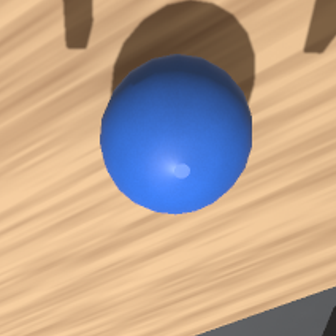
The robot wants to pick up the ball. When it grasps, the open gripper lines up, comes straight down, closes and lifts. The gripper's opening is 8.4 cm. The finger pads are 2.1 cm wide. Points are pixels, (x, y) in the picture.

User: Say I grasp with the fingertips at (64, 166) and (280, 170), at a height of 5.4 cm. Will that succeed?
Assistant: No.
